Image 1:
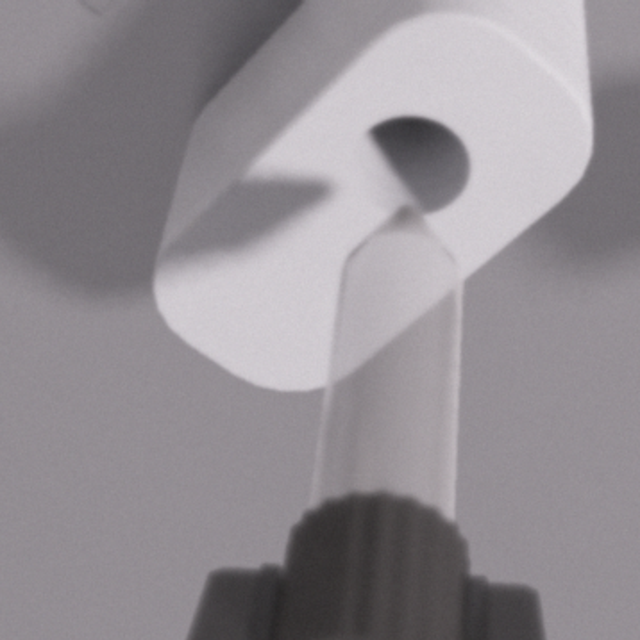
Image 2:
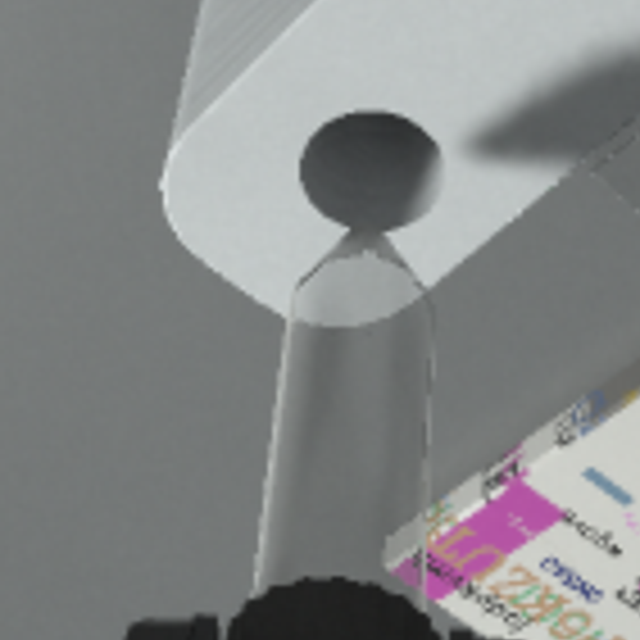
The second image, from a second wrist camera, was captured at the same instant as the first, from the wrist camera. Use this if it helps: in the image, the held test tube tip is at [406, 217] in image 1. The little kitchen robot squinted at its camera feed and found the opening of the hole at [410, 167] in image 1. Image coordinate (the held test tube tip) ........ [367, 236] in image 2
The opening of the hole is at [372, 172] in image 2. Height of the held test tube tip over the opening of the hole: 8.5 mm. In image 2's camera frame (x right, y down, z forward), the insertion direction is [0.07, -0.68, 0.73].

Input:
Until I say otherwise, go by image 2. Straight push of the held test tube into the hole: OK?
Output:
Yes. It's lined up and straight, so guide it straight in.
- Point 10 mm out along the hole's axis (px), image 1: [405, 226]
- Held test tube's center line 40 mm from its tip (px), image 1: [380, 526]
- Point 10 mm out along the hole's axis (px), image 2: [366, 246]
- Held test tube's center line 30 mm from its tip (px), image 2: [345, 505]
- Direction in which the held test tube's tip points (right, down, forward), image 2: [0.07, -0.68, 0.73]
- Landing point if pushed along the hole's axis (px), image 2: [372, 173]
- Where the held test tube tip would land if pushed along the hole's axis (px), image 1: [410, 166]
